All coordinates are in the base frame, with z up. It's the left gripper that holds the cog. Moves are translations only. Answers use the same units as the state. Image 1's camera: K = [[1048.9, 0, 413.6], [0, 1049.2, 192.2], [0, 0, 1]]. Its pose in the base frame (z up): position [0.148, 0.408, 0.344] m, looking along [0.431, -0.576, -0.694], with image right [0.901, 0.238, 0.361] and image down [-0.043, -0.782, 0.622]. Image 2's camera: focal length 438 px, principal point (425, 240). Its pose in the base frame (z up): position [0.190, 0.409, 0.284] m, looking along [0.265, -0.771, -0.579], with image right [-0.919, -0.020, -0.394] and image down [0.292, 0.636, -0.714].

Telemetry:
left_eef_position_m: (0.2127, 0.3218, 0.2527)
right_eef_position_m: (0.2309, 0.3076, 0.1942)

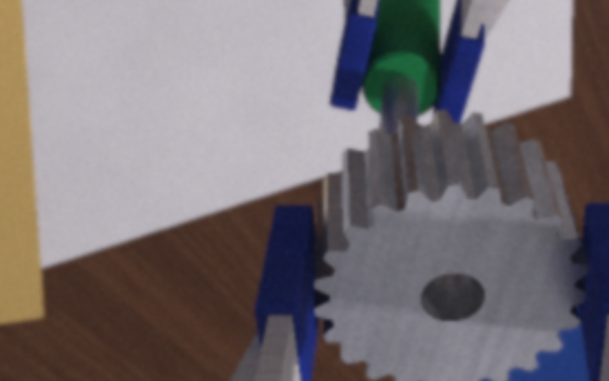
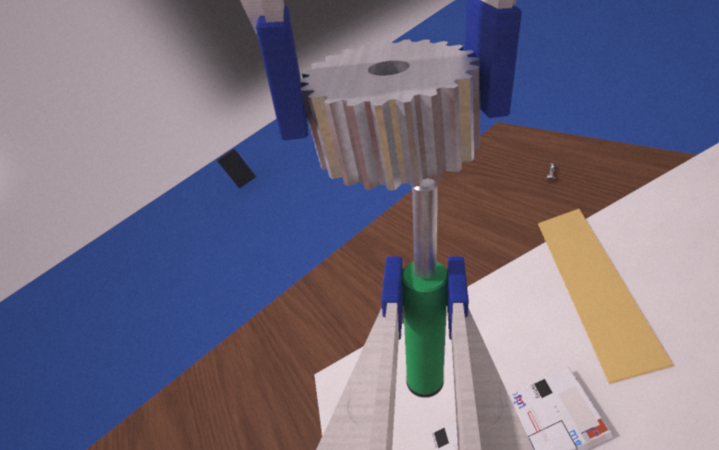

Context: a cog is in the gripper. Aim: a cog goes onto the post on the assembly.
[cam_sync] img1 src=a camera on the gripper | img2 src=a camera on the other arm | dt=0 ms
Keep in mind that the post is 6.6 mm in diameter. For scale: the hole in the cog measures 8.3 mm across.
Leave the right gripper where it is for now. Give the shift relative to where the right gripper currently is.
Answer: (0.0000, 0.0000, 0.0000)
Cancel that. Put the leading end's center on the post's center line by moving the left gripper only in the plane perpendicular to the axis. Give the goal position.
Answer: (0.2077, 0.3134, 0.2505)
